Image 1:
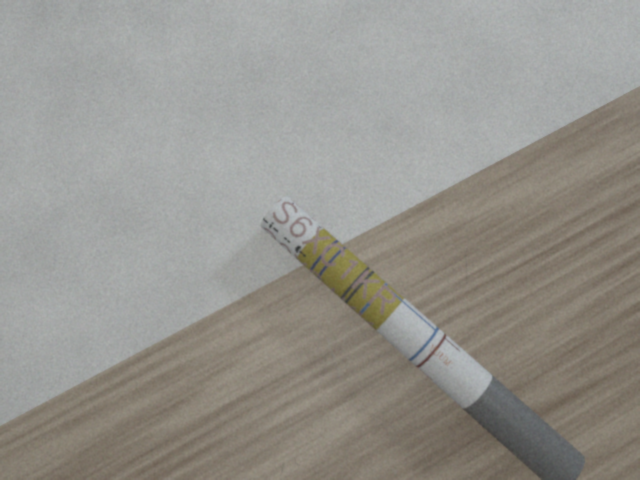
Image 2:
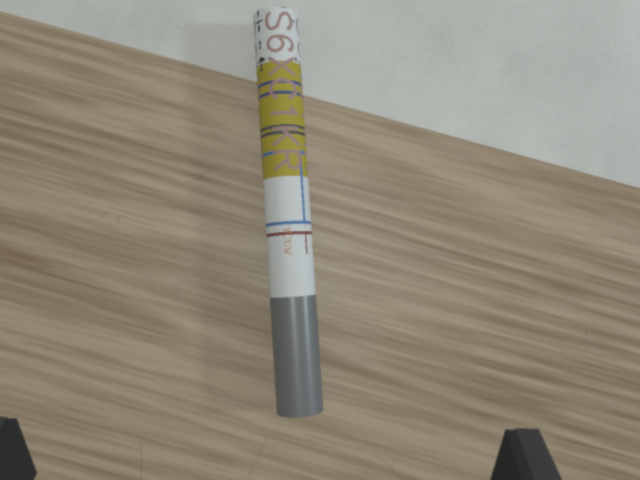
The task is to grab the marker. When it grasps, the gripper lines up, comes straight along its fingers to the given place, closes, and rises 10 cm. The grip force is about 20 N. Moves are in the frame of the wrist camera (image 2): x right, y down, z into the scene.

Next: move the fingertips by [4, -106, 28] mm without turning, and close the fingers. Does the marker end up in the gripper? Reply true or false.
false

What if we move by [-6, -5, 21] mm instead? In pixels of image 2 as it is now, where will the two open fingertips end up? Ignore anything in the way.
[46, 398] and [448, 407]

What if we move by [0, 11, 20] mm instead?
[68, 459] and [472, 468]
